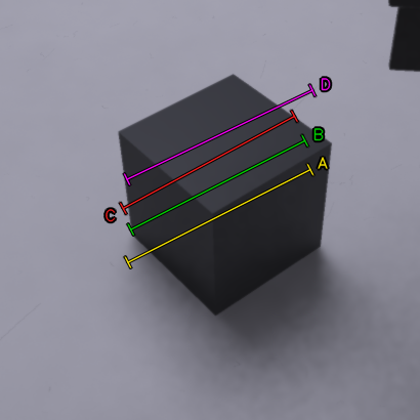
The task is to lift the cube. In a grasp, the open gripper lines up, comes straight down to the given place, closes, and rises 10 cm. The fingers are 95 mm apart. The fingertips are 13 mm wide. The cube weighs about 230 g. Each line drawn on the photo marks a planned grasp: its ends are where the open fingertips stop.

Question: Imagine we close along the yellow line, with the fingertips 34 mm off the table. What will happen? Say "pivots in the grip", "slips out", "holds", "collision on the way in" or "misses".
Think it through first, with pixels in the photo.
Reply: Open fingertips: (128, 262) and (310, 169)
Way in: clear.
The fingers overlap it by 29 mm from their tips.
Width at the pads: 63 mm
Once gripped, the pads press on it head-on.
Weight: about 230 g
Center of mass: (224, 192), 13 mm horizontally from the middle of where it's gripped
The pads can hold that.
Answer: holds
